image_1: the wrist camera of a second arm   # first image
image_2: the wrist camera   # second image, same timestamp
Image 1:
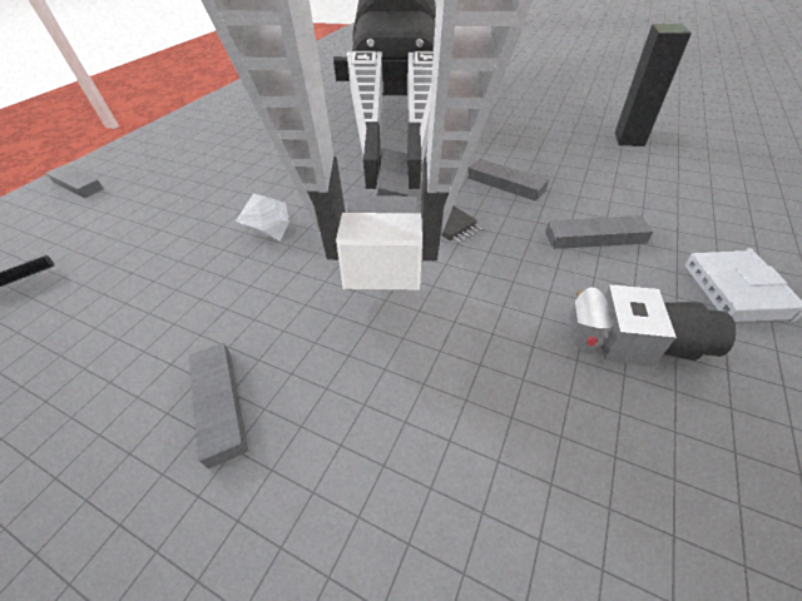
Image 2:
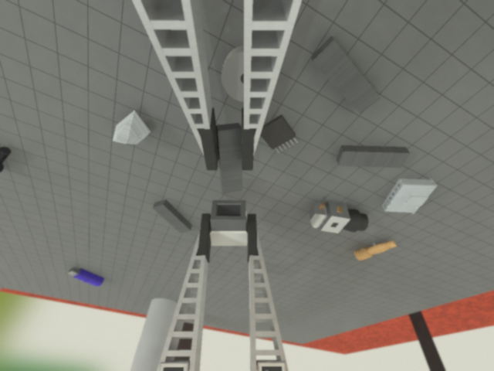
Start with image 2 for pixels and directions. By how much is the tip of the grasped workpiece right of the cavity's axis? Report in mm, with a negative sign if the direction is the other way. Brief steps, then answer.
Tip at (231, 188), cavity at (228, 209)
Gap along the axis ≈ 21.6 mm
Pushed straight in, it lands at (232, 207)
Its miss has a component of 3.5 px right
Scale that way ≈ 1.2 px/mm
Offset = 3.5 / 1.2 = 2.9 mm
Answer: 2.9
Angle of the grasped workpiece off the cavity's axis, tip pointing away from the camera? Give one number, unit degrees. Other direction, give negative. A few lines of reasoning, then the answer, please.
If it were straight, the grasped workpiece would be seen about 46° from end-on
It's seen about 49° from end-on
Its rear end leans 49 - 46 = 3° farther from the camera, so its tip points closer to the camera
Answer: -3
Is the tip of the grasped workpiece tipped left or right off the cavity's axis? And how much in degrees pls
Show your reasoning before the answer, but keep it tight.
Tip at (231, 188)
50 mm back along its center line: (228, 129)
If it were straight, that would be at (229, 131)
The difference has a component of 0.5 px left
At about 1.58 px/mm, that's 0.5 / 1.58 = 0.3 mm
Its rear end leans asin(0.3 / 50) = 0° that way
Answer: 0 deg
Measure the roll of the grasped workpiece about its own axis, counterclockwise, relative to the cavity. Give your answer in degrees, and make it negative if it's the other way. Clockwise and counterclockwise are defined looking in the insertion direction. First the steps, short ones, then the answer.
Across its tip, its midline runs from (221, 190) to (241, 187)
Matched to the cavity, that would run from (221, 188) to (241, 188)
So it's rolled about 14° counterclockwise
Answer: 14
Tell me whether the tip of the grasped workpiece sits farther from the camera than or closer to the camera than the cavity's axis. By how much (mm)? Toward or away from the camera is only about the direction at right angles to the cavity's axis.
2.2 mm farther
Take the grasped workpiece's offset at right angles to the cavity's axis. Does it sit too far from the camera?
Yes.
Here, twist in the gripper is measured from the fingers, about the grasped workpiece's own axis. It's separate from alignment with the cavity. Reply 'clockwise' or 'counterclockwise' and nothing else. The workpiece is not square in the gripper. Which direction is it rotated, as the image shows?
counterclockwise
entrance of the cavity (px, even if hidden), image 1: (384, 217)
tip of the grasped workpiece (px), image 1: (391, 198)
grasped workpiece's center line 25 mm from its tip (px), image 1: (392, 176)
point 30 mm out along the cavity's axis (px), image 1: (386, 185)
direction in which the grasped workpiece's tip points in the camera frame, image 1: [-0.01, 0.67, -0.74]
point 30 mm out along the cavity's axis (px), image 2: (227, 182)
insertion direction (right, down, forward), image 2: [-0.02, 0.73, 0.68]
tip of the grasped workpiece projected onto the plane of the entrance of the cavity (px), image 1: (390, 222)
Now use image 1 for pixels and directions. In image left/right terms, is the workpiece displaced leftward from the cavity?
No
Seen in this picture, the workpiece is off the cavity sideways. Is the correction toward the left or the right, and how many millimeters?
Toward the left, 2.9 mm
